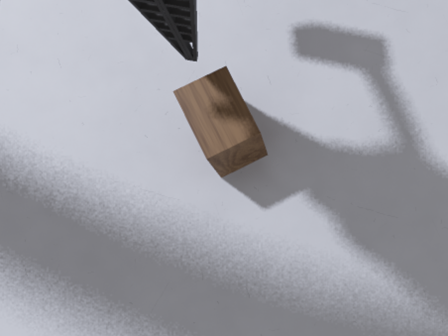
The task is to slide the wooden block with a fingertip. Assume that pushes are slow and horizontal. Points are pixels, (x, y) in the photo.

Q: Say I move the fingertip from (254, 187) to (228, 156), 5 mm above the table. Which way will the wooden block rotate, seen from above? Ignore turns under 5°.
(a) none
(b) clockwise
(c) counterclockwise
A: b
